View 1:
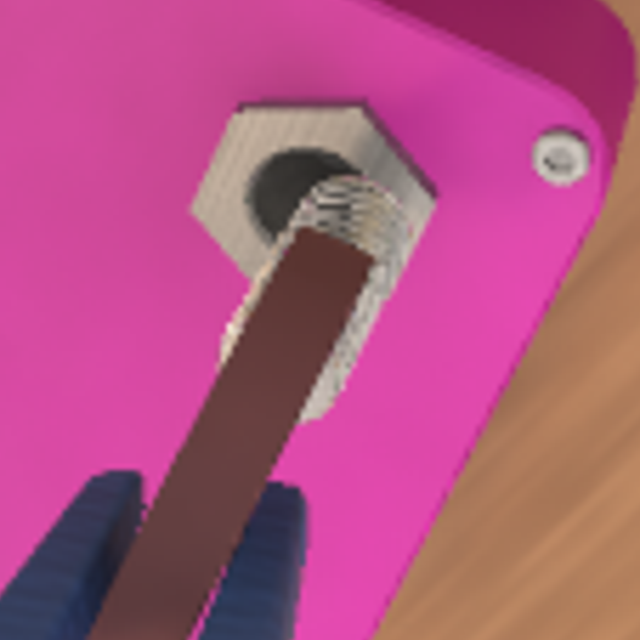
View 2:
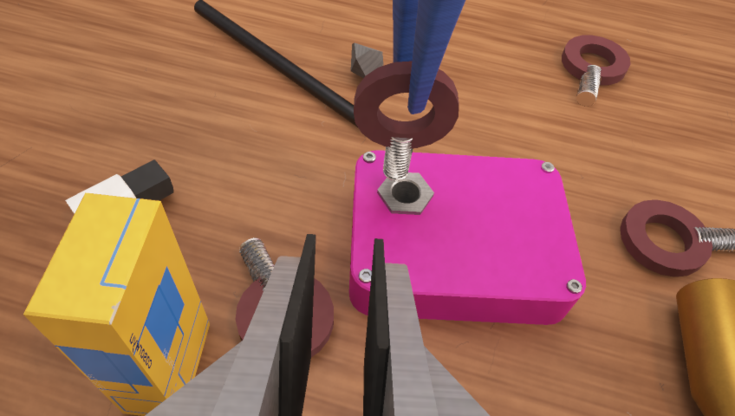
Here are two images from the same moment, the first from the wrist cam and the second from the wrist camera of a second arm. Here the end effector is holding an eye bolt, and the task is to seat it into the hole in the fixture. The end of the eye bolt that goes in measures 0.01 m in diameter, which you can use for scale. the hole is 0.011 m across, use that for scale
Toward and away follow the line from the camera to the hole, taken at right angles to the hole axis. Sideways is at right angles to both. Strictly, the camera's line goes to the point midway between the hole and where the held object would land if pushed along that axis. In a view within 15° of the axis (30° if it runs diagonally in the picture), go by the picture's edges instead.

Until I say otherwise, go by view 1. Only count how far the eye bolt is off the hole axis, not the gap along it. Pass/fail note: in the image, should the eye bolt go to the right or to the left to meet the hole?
To the left

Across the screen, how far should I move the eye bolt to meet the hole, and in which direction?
4.0 mm to the left

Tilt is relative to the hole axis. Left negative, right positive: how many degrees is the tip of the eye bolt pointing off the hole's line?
2°

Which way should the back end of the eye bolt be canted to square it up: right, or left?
It should be canted right.

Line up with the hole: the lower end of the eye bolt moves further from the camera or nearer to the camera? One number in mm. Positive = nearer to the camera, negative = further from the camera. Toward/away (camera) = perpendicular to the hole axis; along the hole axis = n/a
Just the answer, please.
-4.7

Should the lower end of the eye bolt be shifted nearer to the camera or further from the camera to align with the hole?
further
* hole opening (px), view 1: [312, 206]
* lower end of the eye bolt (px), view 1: [355, 224]
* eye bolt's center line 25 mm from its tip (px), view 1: [267, 393]
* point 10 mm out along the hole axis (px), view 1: [281, 267]
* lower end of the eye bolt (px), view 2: [395, 171]
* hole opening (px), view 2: [405, 191]
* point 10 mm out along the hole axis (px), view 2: [409, 174]
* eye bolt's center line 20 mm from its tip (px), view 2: [401, 136]
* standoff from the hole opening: 6.8 mm
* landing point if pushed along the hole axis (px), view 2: [393, 182]
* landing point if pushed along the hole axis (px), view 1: [374, 184]

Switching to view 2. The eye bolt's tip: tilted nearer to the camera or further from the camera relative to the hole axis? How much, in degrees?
further, 2°

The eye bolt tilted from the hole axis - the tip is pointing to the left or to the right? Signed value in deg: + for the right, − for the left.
0

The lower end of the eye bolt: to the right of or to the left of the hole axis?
left

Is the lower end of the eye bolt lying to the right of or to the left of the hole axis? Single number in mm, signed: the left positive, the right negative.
5.3
